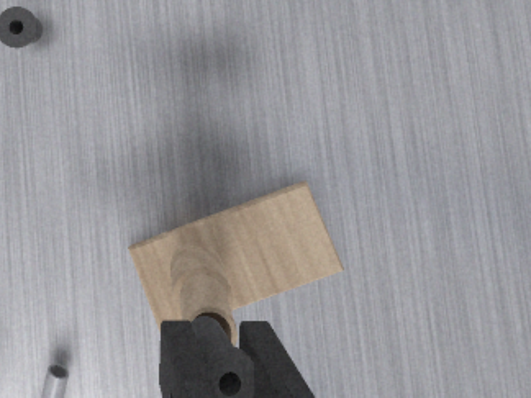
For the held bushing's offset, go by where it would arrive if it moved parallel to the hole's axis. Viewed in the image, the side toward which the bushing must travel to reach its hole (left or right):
Right
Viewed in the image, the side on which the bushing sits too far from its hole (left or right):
Left
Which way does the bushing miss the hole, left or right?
left
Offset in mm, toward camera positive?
1 mm
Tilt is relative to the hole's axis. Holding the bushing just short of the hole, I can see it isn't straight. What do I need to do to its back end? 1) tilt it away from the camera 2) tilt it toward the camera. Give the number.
2
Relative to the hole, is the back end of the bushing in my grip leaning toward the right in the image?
Yes
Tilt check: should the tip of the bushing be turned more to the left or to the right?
right
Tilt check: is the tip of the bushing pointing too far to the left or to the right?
left
